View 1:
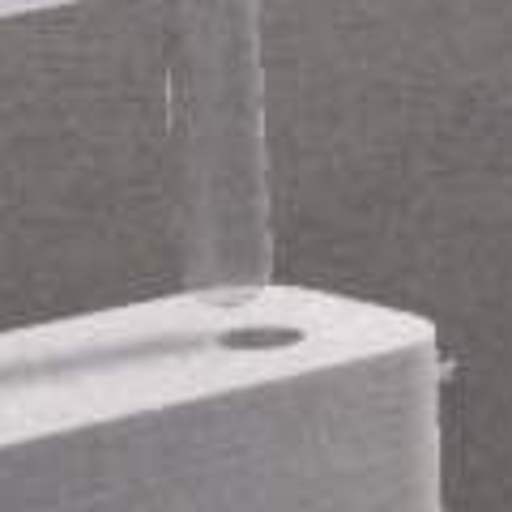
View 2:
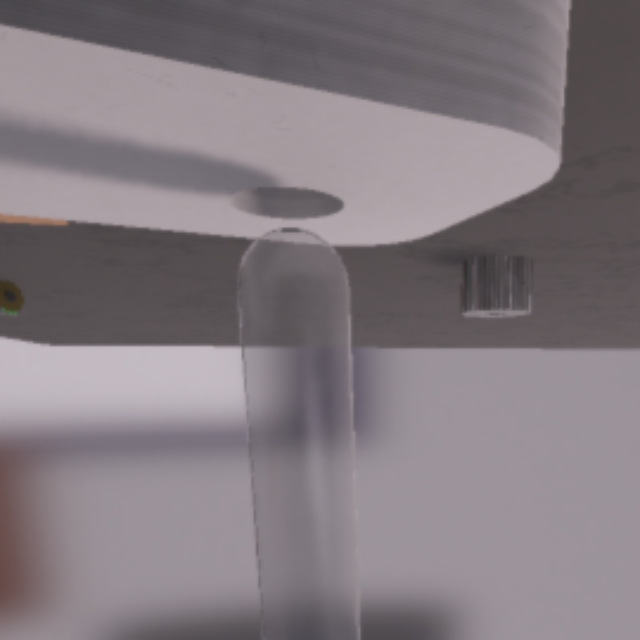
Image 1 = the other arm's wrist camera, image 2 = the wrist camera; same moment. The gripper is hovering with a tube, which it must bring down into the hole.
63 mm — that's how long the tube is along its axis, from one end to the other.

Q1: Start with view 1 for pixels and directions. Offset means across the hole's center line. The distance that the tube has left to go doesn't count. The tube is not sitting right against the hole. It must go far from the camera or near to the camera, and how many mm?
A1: Near to the camera, by 2.5 mm.
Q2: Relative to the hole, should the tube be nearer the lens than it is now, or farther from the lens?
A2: Nearer
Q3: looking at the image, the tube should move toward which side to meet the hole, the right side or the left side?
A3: the right side
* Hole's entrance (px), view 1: (257, 338)
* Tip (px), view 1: (227, 306)
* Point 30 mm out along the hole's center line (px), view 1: (242, 48)
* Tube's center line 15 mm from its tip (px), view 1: (219, 164)
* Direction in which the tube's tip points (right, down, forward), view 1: [0.05, 0.93, 0.36]
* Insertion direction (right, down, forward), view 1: [0.05, 0.93, 0.37]
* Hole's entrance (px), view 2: (287, 204)
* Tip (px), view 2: (290, 230)
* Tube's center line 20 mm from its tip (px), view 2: (302, 461)
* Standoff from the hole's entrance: 3.0 mm
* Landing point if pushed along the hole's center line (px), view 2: (289, 191)
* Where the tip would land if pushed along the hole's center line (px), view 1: (229, 333)
